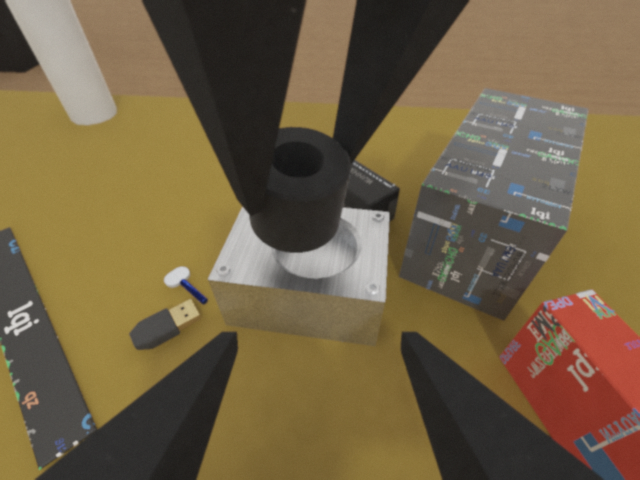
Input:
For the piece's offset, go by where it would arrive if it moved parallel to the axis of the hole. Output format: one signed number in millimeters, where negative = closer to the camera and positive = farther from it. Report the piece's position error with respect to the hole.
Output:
-1.8
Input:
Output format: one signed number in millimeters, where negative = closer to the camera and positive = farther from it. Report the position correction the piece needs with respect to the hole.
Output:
1.8
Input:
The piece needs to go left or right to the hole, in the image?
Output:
Right
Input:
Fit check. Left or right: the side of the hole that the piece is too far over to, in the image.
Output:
Left
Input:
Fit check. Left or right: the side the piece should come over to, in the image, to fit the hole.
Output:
Right
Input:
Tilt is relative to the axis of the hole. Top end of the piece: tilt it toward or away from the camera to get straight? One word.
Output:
away
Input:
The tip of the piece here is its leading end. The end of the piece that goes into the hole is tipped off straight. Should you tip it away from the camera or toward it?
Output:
toward
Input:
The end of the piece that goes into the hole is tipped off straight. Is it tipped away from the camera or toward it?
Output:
away
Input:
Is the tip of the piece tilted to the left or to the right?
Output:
The tip is tilted to the left.
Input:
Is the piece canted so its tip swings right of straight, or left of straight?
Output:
Left
